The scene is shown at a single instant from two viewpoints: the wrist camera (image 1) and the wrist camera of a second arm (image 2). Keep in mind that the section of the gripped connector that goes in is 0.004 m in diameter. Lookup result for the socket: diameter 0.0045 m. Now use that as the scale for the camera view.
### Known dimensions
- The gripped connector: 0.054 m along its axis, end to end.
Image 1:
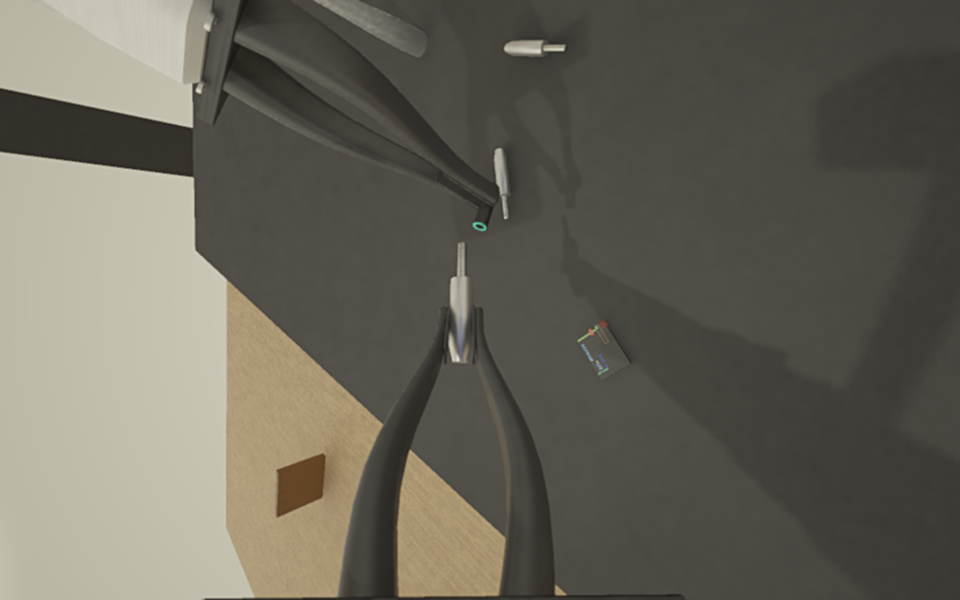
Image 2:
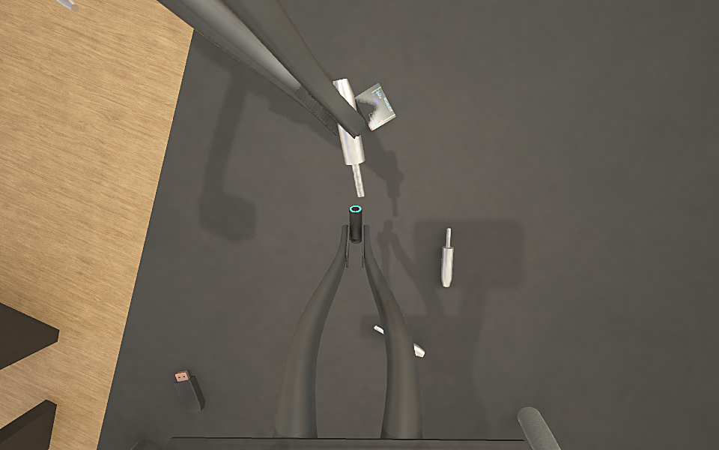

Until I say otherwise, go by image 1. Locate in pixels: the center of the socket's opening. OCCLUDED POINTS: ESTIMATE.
(479, 226)
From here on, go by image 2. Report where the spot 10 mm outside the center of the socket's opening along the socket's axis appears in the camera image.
(355, 193)
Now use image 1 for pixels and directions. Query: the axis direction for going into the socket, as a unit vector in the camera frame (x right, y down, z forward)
[0.28, -0.91, 0.32]
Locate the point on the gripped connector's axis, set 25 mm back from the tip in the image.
(461, 295)
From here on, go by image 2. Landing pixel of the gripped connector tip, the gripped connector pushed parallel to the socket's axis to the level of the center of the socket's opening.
(361, 213)
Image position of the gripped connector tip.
(361, 196)
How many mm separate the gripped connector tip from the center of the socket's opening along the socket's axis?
10.5 mm
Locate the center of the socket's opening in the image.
(355, 208)
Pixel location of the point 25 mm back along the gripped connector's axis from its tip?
(352, 147)
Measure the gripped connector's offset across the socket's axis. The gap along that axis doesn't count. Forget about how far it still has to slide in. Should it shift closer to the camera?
No
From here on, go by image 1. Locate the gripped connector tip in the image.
(462, 243)
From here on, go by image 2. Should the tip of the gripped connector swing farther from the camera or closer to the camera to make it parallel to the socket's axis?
Farther
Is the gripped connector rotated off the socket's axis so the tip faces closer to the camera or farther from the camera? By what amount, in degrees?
13.3 degrees closer
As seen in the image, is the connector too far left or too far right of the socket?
Too far right
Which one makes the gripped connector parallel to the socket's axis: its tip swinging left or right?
Left
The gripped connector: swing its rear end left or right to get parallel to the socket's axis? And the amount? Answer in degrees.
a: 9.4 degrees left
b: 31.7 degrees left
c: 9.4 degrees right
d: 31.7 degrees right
c
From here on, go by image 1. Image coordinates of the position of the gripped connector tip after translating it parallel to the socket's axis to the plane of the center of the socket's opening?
(469, 223)
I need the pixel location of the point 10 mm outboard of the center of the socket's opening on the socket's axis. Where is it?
(473, 245)
